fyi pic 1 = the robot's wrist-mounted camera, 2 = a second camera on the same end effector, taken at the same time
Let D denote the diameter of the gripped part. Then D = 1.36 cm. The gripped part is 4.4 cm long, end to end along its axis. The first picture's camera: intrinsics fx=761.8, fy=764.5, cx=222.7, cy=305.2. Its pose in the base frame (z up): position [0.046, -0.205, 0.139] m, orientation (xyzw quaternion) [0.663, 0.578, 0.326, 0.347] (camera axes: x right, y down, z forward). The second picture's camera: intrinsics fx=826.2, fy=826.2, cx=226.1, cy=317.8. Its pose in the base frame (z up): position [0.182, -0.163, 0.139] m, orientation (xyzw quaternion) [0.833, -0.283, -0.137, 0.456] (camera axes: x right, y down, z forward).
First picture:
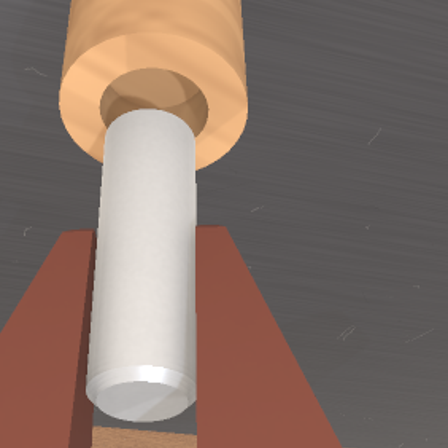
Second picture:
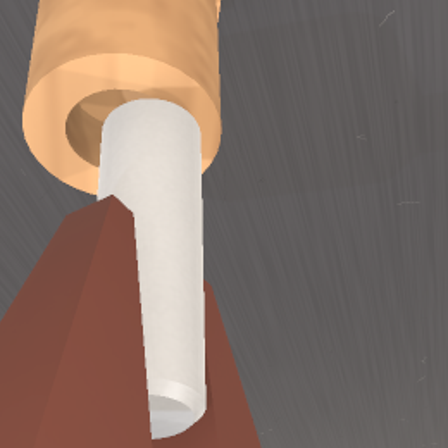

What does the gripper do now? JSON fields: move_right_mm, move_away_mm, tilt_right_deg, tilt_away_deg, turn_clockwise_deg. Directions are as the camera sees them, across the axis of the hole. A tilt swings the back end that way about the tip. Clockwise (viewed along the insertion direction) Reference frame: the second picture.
{"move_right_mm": -4.0, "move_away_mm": 1.8, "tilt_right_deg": 0, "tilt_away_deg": 0, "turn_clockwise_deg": 0}
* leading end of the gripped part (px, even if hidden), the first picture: [150, 137]
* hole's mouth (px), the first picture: [154, 111]
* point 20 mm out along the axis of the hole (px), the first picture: [151, 216]
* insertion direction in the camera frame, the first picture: [-0.03, -0.84, 0.55]
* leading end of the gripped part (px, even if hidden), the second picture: [151, 129]
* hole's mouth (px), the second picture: [123, 133]
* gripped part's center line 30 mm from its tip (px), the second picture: [147, 309]
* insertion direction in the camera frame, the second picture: [-0.03, -0.84, 0.55]
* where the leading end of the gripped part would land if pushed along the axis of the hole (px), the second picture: [151, 125]
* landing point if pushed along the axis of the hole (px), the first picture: [150, 133]
